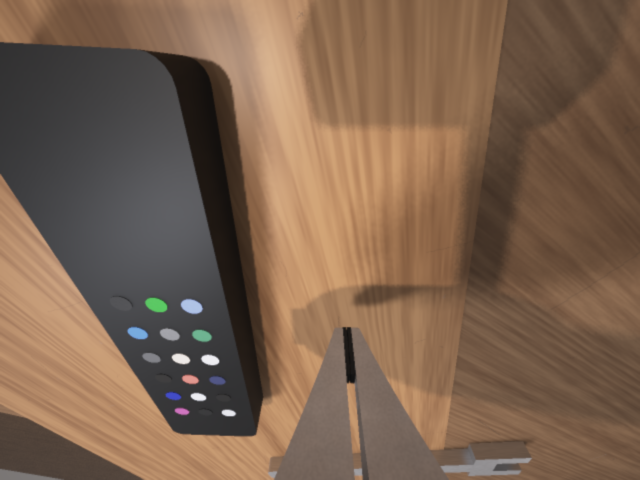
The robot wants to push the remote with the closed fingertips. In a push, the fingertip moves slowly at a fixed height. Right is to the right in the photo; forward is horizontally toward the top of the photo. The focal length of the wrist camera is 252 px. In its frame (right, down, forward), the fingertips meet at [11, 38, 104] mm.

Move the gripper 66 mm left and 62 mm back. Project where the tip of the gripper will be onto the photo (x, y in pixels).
[221, 400]

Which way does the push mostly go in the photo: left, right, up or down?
left

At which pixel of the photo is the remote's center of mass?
[184, 320]

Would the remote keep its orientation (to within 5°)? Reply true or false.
false
